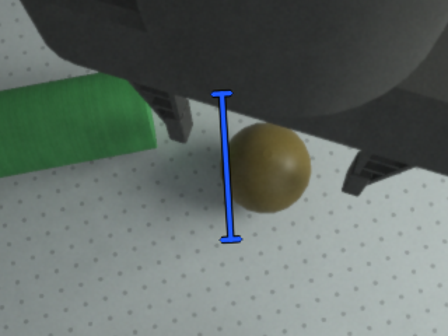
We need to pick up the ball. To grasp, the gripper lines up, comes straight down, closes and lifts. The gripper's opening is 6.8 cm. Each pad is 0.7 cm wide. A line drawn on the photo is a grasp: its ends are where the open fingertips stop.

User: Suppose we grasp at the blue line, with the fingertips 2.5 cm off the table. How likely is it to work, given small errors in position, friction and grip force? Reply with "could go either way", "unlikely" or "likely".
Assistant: unlikely
